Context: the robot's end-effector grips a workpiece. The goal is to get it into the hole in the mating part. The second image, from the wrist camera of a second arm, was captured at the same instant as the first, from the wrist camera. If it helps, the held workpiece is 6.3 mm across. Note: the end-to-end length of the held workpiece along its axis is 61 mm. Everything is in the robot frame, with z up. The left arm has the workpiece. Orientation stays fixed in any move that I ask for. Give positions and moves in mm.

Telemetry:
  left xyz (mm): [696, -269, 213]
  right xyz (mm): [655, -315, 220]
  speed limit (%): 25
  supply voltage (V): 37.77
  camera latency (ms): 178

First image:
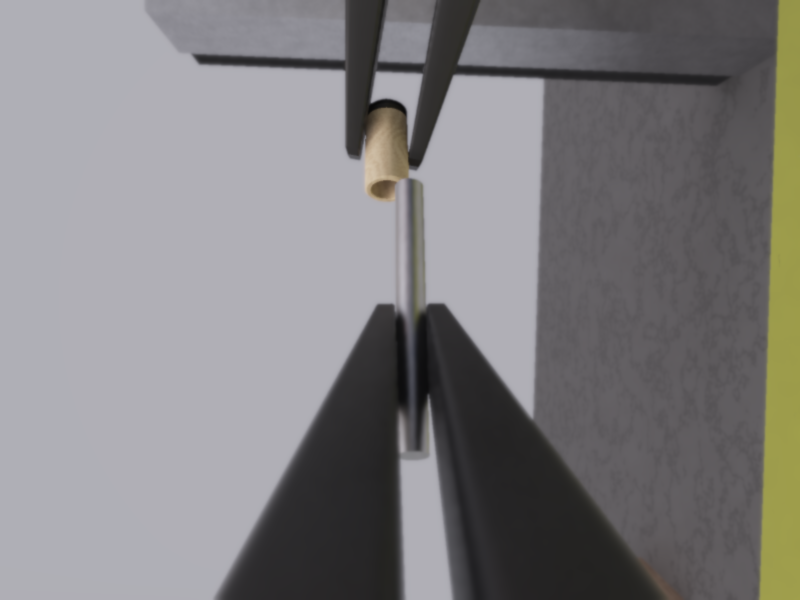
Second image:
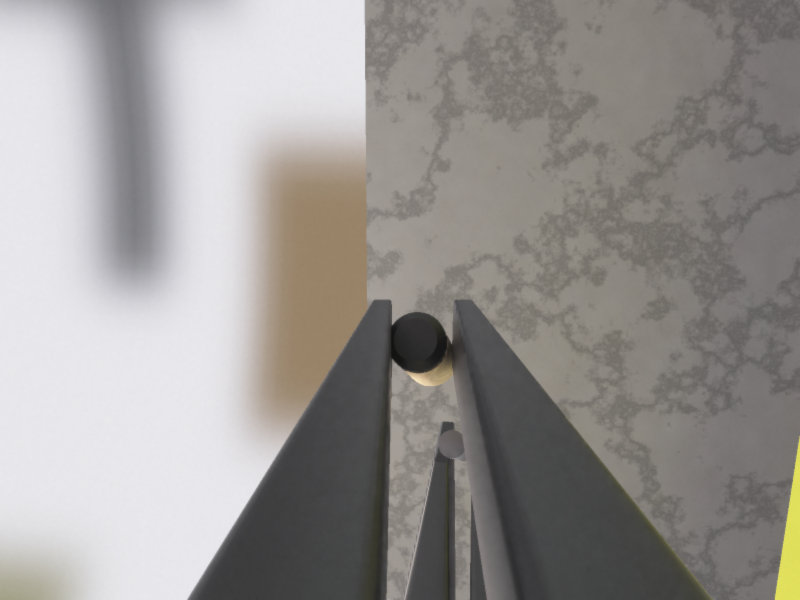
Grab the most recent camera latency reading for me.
178 ms
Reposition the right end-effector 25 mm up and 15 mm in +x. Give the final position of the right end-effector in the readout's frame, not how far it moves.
[670, -315, 245]
